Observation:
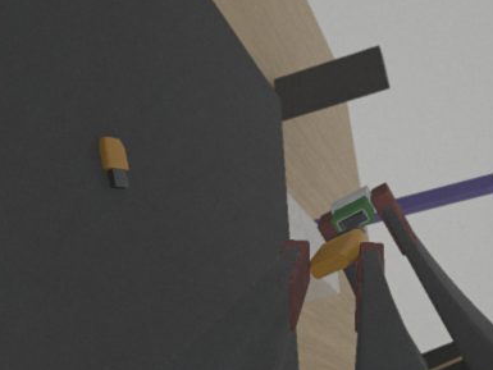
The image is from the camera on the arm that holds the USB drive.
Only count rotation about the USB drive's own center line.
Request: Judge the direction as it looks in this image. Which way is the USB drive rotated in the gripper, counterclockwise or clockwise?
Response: counterclockwise
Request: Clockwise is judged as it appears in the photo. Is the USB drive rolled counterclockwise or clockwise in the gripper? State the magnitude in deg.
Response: 30 degrees counterclockwise
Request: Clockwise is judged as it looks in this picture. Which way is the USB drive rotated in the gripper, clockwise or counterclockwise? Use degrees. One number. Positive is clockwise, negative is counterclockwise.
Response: -30
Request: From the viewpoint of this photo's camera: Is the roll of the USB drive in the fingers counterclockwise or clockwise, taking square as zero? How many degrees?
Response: 30 degrees counterclockwise
